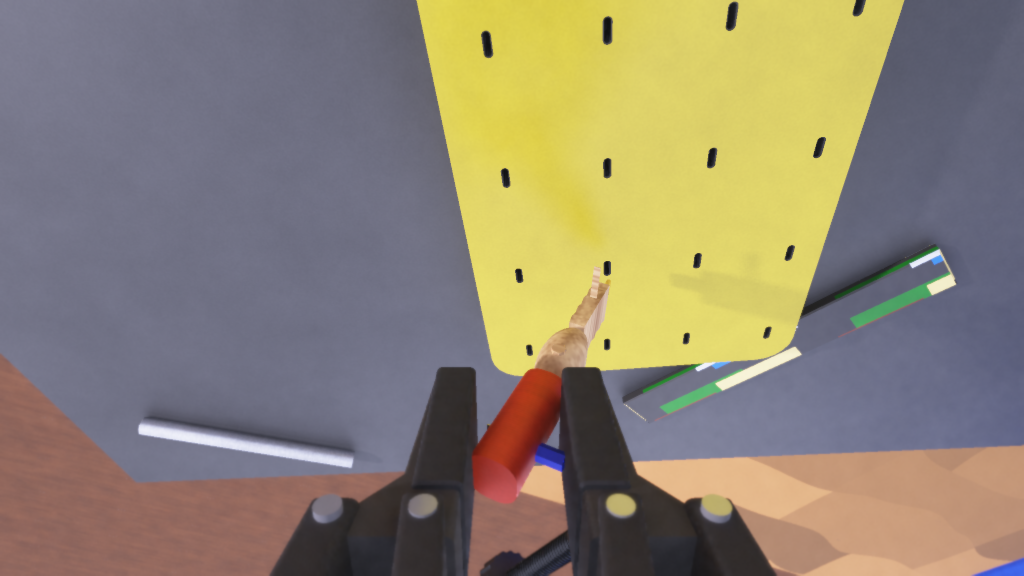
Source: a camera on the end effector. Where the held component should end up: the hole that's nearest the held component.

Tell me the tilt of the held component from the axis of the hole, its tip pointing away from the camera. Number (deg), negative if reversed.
15

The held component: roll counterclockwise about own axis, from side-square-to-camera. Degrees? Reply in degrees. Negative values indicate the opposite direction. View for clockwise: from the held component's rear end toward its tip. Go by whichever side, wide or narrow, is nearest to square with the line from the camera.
18

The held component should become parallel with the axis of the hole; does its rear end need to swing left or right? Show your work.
Tip at (608, 286)
50 mm back along its center line: (546, 388)
If it were straight, that would be at (632, 422)
The difference has a component of 78.1 px left
At about 4.03 px/mm, that's 78.1 / 4.03 = 19.4 mm
Its rear end leans asin(19.4 / 50) = 23° that way, so its tip points right
Answer: right

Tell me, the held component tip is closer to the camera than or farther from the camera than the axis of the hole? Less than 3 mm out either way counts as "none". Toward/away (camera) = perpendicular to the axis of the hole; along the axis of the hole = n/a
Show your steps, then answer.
Tip at (608, 286), hole at (607, 268)
Gap along the axis ≈ 11.0 mm
Pushed straight in, it lands at (603, 263)
Its miss has a component of 5.2 px closer to the camera
Scale that way ≈ 2.28 px/mm
Offset = 5.2 / 2.28 = 2.3 mm
Answer: none

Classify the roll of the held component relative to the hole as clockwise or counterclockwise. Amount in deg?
6° clockwise

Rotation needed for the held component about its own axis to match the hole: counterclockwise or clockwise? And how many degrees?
6° counterclockwise
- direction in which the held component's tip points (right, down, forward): [0.43, -0.51, 0.74]
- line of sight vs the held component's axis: 36°
